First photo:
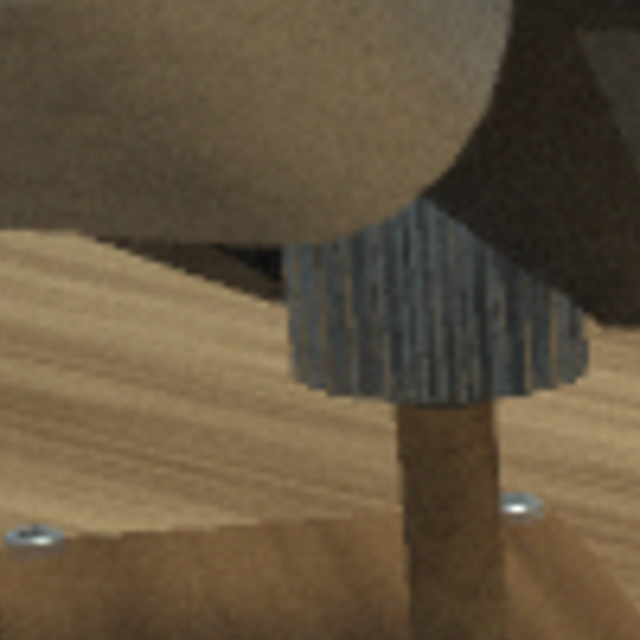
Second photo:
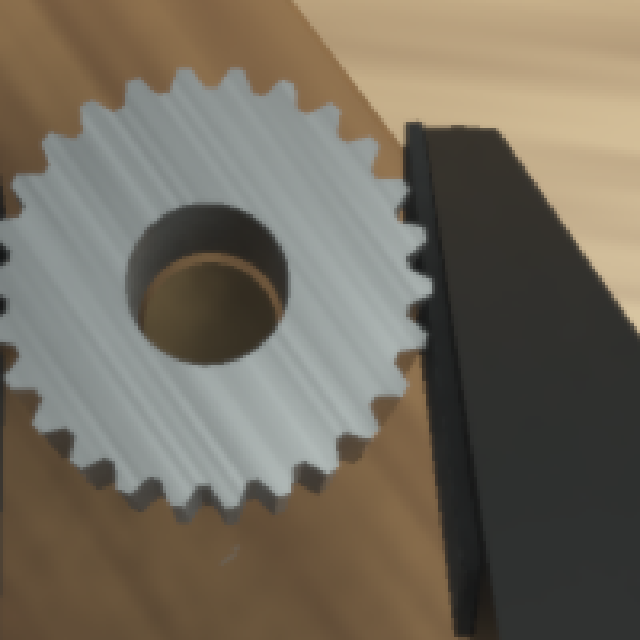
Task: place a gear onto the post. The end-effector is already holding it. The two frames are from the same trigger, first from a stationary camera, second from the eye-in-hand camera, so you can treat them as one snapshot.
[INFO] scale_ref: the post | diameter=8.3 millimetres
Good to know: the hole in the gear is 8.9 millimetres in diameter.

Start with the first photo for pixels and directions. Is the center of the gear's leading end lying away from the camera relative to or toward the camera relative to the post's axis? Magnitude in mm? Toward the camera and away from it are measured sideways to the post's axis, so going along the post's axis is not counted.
0 mm

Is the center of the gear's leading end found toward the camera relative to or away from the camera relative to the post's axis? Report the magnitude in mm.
0 mm

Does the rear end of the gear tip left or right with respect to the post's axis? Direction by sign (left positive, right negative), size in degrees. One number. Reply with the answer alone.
0.1

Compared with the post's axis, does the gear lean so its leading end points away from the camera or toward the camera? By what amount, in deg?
Toward, 0.1 degrees
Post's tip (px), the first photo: (444, 397)
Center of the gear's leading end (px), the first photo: (441, 371)
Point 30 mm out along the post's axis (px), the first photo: (416, 16)
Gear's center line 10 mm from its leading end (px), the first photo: (432, 247)
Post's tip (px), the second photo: (210, 328)
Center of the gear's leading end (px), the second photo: (210, 325)
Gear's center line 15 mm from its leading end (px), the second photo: (207, 286)
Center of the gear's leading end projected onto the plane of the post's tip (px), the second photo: (210, 330)
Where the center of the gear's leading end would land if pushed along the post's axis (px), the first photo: (443, 398)
